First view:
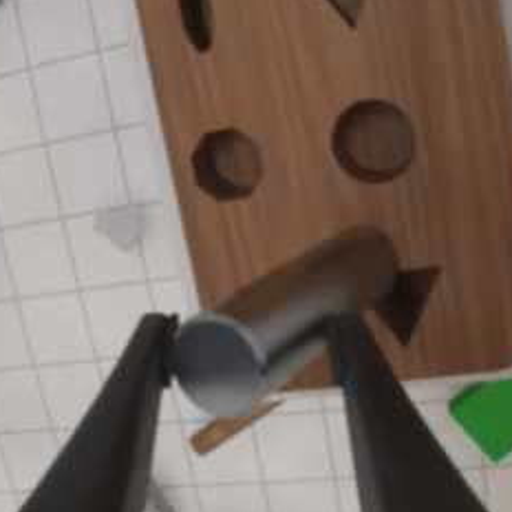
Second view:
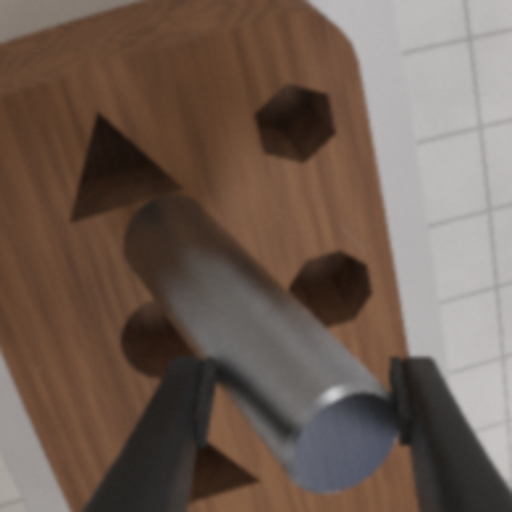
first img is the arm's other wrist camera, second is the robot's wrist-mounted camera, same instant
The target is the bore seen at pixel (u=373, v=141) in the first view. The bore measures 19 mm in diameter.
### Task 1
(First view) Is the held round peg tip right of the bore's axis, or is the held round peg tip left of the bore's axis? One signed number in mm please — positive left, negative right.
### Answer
0.5
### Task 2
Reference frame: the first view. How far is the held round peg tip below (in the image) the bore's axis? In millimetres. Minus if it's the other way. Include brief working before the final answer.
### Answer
Tip at (364, 261), bore at (373, 141)
Gap along the axis ≈ 7.2 mm
Pushed straight in, it lands at (367, 253)
Its miss has a component of 111.8 px down in the image
Scale that way ≈ 4.38 px/mm
Offset = 111.8 / 4.38 = 25.5 mm
Final answer: 25.5
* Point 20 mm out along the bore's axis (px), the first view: (364, 154)
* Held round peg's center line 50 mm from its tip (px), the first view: (267, 331)
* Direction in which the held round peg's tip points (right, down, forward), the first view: [0.44, -0.32, 0.84]
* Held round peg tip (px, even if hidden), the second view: (166, 236)
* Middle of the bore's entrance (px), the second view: (168, 339)
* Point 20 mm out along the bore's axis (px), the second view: (181, 393)
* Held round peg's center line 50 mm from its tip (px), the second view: (284, 372)
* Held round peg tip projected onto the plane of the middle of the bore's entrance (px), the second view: (161, 221)
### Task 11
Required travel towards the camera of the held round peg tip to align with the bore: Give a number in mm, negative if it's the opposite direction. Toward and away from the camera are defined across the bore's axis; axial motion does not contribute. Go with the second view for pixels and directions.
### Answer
-25.1
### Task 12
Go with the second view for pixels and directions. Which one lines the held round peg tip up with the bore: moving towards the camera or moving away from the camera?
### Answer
Away
